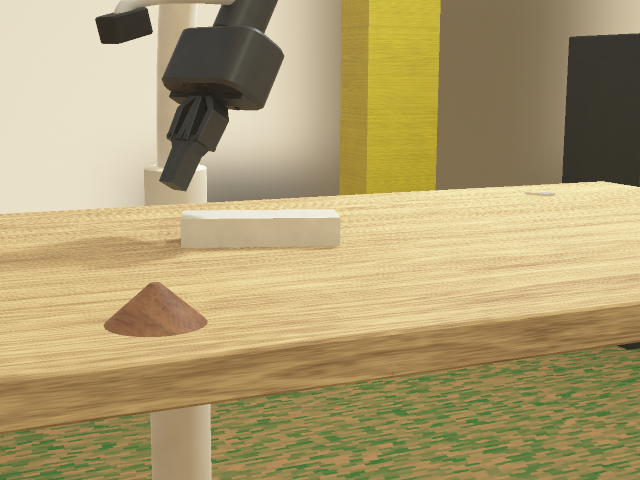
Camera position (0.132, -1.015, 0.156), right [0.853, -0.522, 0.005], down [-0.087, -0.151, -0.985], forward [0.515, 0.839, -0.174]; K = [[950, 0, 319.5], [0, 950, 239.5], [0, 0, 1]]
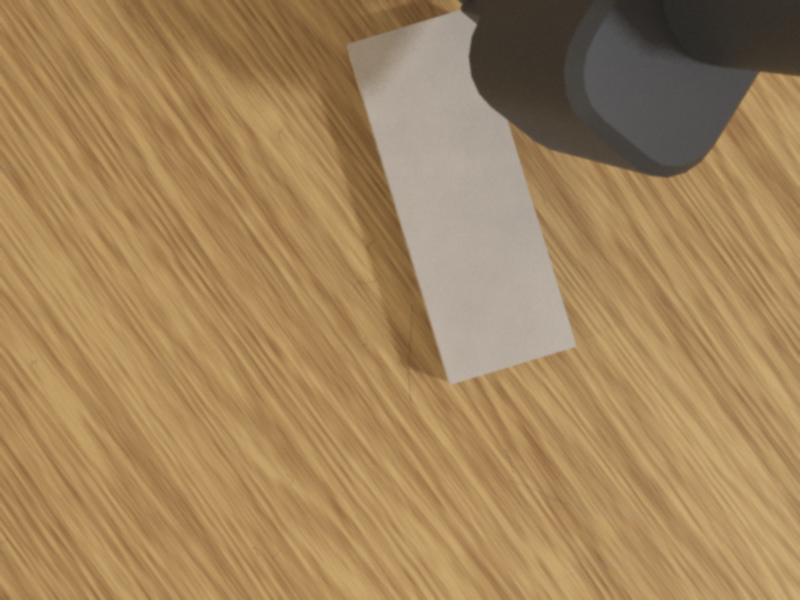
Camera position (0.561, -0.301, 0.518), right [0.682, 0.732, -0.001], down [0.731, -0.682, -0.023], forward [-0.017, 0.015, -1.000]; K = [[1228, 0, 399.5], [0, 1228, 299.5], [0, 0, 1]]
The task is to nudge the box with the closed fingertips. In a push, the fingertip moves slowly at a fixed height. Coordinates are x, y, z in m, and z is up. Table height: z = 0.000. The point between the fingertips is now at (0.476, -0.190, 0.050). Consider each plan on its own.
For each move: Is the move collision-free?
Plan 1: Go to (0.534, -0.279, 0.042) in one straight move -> Yes.
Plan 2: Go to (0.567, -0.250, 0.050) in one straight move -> Yes.
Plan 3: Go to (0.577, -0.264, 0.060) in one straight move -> Yes.
